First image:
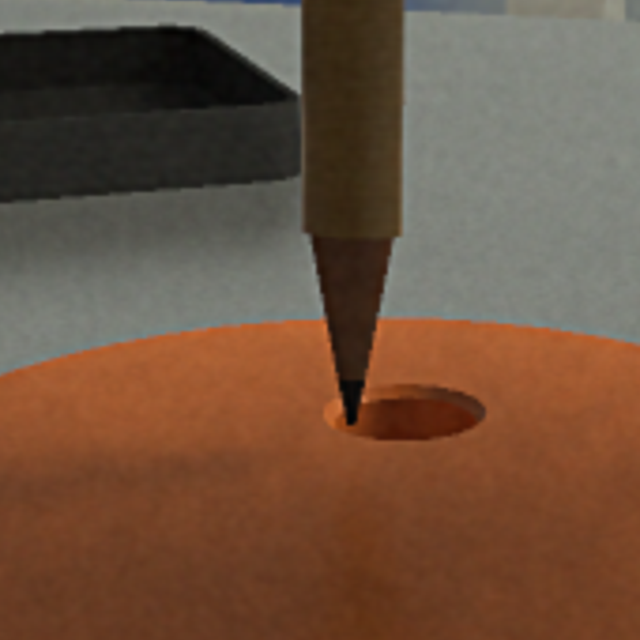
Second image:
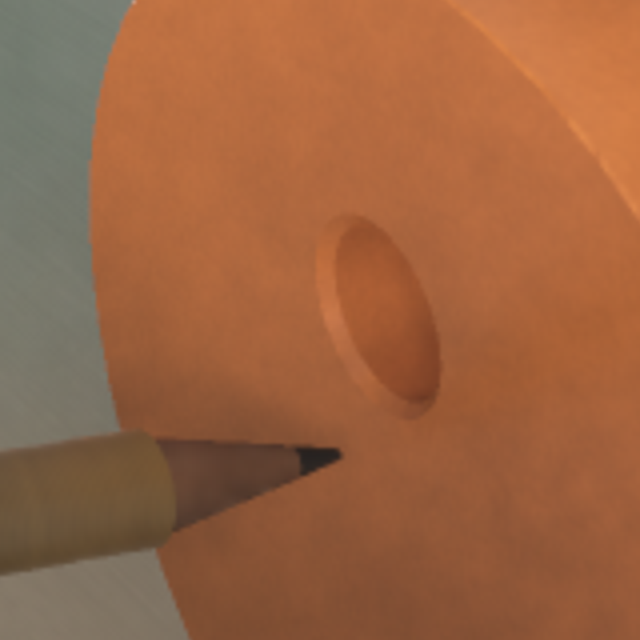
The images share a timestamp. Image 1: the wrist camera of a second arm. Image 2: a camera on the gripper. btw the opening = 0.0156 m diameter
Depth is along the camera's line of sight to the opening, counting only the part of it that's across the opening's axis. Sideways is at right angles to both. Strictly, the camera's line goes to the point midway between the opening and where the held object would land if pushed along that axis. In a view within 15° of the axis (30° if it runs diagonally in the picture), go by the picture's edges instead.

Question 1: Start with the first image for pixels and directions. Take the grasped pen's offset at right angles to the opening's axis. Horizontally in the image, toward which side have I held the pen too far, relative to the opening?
The left.

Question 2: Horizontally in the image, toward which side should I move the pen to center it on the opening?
The right.

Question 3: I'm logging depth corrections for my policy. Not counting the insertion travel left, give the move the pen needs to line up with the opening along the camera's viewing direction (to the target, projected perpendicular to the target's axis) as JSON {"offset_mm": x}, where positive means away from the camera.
{"offset_mm": 12.2}

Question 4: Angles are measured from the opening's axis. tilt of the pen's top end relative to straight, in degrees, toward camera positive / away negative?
-9°

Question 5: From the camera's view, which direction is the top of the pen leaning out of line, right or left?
Right
